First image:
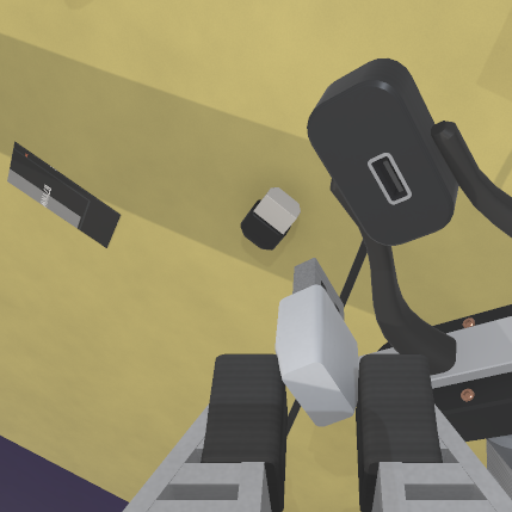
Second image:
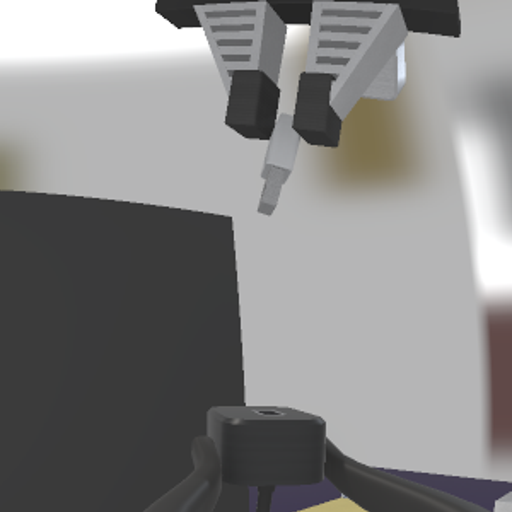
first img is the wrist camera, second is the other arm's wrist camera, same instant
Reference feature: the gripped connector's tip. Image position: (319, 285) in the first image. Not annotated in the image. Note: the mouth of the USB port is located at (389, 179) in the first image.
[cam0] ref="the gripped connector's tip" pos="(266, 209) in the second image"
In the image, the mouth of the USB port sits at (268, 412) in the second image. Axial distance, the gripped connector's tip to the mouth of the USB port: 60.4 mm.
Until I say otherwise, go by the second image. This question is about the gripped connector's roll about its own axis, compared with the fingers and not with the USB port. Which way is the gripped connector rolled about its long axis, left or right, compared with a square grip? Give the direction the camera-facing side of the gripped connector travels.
Right
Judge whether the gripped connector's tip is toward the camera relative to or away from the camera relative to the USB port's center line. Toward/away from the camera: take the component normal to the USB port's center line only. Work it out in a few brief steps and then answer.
The second image: tip at (266, 209), USB port at (268, 412)
The first image: tip at (319, 285), USB port at (389, 179)
Let g be the gap along the axis, d the offset away from the second image's camera, and s the offset to the right in the second image
s ≈ -0.1 mm
In the second image it looks 61.1 mm out along the axis: 1.0 g + 0.08 d = 61.1
In the first image it looks 22.3 mm out along the axis: 0.5 g - 0.73 d - 0.46 s = 22.3
Solving: g = 60.2 mm, d = 10.8 mm
Answer: Away
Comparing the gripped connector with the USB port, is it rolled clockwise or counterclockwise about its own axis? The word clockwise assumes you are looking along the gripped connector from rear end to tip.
Clockwise
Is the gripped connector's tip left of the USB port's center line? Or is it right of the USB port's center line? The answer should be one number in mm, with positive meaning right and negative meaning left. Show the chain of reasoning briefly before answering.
Tip at (266, 209), USB port at (268, 412)
Gap along the axis ≈ 60.4 mm
Pushed straight in, it lands at (268, 409)
Its miss has a component of 0.3 px left
Scale that way ≈ 3.47 px/mm
Offset = 0.3 / 3.47 = 0.1 mm
Answer: -0.1
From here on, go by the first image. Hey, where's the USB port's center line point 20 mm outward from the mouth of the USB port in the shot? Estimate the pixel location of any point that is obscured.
(375, 219)
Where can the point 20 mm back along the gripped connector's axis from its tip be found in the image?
(319, 352)
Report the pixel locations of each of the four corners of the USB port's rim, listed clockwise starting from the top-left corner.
(370, 163), (387, 155), (408, 195), (392, 201)
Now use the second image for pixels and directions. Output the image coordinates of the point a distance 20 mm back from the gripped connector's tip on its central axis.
(281, 151)
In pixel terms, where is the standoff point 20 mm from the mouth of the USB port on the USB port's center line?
(269, 340)
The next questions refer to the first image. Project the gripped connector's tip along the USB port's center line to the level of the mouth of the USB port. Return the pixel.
(379, 141)
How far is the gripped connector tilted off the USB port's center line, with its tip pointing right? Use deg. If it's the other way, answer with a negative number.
-12
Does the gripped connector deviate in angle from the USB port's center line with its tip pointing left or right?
Left
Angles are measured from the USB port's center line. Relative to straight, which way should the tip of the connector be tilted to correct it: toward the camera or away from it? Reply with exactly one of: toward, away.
toward
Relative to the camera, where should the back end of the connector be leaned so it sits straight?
Away from the camera
